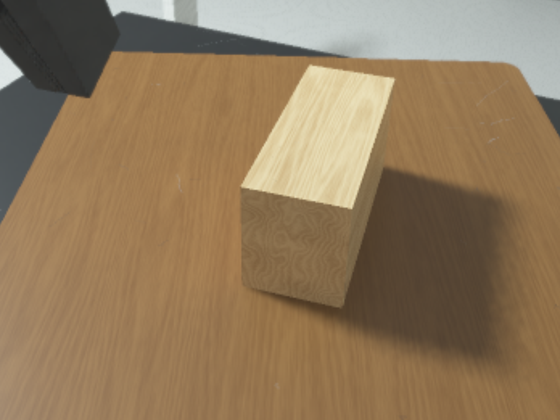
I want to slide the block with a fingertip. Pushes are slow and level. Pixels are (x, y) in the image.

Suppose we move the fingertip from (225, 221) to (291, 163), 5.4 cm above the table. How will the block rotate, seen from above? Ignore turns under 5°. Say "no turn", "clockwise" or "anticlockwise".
no turn
